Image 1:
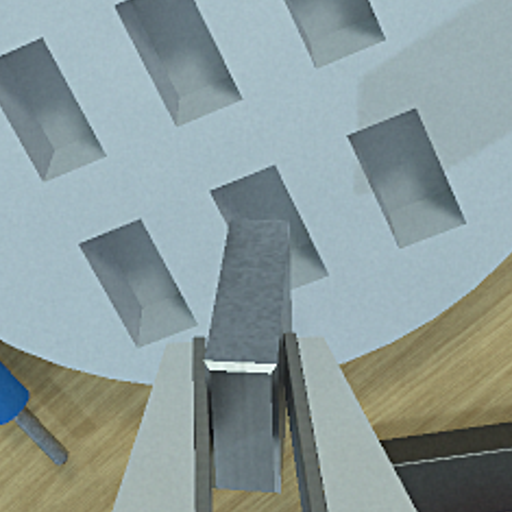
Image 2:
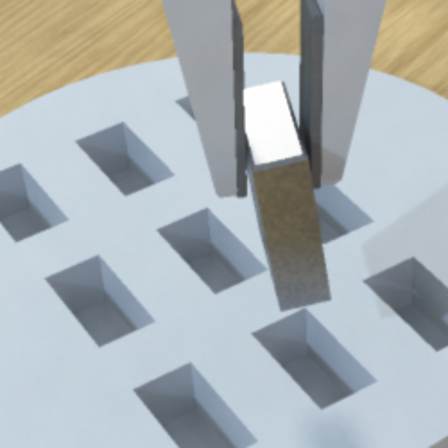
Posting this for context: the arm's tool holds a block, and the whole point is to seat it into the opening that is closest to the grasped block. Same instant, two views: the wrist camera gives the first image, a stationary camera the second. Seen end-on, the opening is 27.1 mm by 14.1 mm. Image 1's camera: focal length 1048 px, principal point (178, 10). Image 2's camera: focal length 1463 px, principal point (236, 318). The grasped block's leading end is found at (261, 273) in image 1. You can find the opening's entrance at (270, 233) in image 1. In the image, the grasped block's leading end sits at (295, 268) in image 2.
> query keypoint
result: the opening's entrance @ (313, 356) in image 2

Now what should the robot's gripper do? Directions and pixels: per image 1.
Tilt the block's rear end 6 degrees right and 2 degrees closer to the camera, pivoting on its tip. Twist it 22 degrees counterclockwise, as seen from its rear end. Shift the block 2.1 mm right and 4.7 mm farther from the camera. Then guide it straight in.
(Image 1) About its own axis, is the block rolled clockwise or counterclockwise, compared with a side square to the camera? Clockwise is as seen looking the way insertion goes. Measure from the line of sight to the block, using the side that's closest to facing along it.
counterclockwise
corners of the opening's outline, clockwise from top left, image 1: (209, 191), (274, 164), (329, 275), (265, 299)
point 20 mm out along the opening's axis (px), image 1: (274, 291)
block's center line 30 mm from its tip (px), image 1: (247, 390)
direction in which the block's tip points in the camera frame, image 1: [0.14, -0.36, 0.92]
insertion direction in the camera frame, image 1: [0.04, -0.32, 0.95]
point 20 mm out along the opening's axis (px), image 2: (310, 287)
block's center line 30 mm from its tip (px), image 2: (274, 157)
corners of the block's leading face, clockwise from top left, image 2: (265, 237), (305, 228), (327, 301), (284, 310)
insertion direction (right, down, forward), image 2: [0.06, 0.72, 0.69]
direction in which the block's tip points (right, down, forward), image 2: [0.16, 0.67, 0.73]
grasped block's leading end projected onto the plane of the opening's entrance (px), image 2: (298, 343)
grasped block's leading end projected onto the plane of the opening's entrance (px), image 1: (258, 213)
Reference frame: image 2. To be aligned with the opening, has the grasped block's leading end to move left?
no
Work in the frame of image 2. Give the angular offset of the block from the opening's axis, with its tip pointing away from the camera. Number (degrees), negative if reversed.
3
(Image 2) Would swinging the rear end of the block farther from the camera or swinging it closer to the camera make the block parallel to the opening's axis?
farther
